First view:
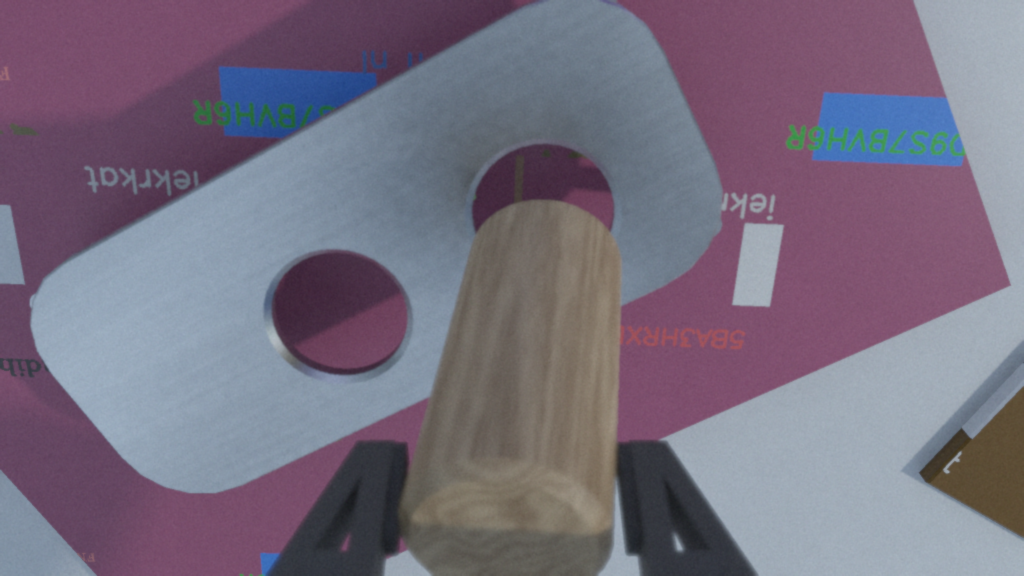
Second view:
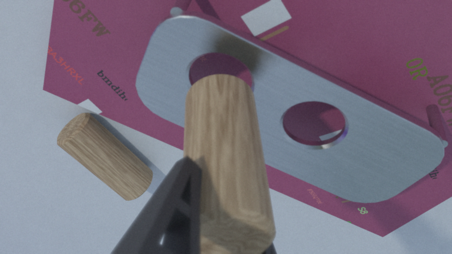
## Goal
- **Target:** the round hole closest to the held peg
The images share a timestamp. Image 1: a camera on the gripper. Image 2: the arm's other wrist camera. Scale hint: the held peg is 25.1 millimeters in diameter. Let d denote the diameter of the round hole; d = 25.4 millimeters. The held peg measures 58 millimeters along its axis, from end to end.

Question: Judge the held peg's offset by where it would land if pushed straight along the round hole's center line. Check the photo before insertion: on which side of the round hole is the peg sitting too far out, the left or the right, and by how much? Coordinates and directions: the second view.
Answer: The right, 2.1 mm
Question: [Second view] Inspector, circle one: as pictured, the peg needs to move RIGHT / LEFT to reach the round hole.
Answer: Left
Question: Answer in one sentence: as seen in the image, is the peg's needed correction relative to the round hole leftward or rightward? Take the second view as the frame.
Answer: Its needed correction is leftward.
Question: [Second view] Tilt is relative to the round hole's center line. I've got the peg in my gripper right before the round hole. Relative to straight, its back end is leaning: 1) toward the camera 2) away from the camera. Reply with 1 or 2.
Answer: 1
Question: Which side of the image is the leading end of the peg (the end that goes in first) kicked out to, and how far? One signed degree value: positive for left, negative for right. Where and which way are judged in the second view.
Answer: 13°
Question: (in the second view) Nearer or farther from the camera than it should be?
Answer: nearer
